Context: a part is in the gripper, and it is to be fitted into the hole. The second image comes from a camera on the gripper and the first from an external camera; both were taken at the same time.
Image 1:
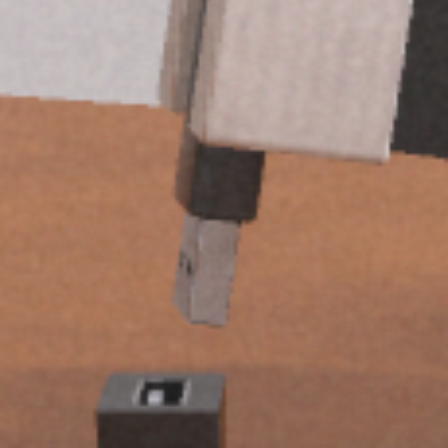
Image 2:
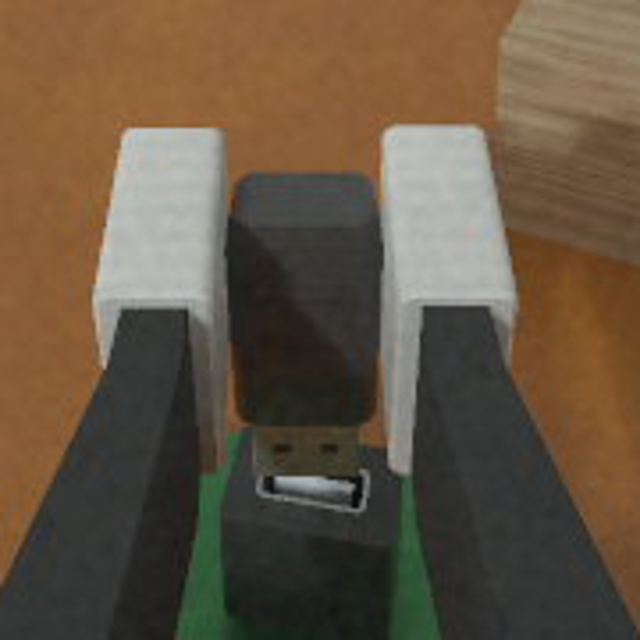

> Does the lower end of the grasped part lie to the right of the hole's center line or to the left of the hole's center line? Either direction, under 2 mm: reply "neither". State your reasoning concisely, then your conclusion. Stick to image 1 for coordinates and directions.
Tip at [198, 315], hole at [162, 392]
Gap along the axis ≈ 8.8 mm
Pushed straight in, it lands at [198, 392]
Its miss has a component of 36.6 px right
Scale that way ≈ 8.96 px/mm
Offset = 36.6 / 8.96 = 4.1 mm
Answer: Right

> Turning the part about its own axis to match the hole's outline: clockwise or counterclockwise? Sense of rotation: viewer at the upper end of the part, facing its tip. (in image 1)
Clockwise

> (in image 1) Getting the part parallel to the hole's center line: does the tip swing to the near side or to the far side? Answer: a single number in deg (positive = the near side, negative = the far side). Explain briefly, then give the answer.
If it were straight, the part would be seen about 79° from end-on
It's seen about 81° from end-on
Its upper end leans 81 - 79 = 2° to the far side, so its tip points to the near side
Answer: -2

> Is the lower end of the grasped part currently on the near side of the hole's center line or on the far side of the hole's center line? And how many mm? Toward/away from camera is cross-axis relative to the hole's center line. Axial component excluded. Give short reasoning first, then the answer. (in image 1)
Image 1: tip at [198, 315], hole at [162, 392]
Image 2: tip at [306, 459], hole at [313, 483]
Let g be the gap along the axis, d the offset away from image 1's camera, and s the offset to the right in image 1
s ≈ 4.1 mm
In image 1 it looks 8.6 mm out along the axis: 0.98 g + 0.21 d = 8.6
In image 2 it looks -0.8 mm across the axis (right is positive): 0.99 d - 0.13 s = -0.8
Solving: g = 8.8 mm, d = -0.3 mm
Answer: Near side, 0.3 mm

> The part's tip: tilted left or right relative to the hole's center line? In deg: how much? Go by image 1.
Left, 8°

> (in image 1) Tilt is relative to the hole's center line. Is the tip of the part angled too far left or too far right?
Too far left
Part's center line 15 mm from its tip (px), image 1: [217, 184]
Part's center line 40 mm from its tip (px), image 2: [303, 218]
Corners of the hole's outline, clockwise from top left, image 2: [268, 458], [365, 474], [360, 509], [259, 492]
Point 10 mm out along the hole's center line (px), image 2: [312, 423]
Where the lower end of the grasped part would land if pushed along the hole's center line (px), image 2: [306, 513]
